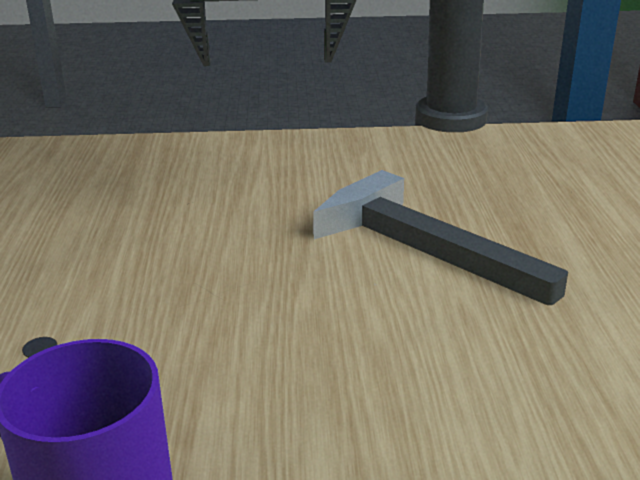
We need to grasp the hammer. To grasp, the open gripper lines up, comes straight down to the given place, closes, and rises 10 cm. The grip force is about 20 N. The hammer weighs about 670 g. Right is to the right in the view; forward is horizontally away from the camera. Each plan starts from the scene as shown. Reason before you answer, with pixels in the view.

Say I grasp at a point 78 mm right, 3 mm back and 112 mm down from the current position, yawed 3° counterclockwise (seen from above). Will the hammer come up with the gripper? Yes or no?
Open fingertips: (300, 180) and (405, 174)
Their height above the table: 43 mm
Way in: clear.
Between the pads: nothing. They close 13 mm short of it.
Answer: No

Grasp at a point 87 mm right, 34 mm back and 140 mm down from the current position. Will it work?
Open fingertips: (310, 220) and (418, 216)
Their height above the table: 14 mm
Way in: clear.
The fingers overlap it by 15 mm from their tips.
They meet a corner or a slope.
That's too steep for friction to hold.
Answer: No
